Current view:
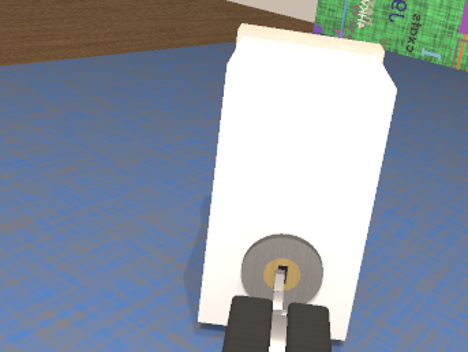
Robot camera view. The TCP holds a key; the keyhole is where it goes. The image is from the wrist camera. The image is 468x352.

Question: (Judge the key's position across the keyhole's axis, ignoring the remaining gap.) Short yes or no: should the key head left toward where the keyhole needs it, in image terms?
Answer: No

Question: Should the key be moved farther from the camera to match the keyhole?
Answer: Yes
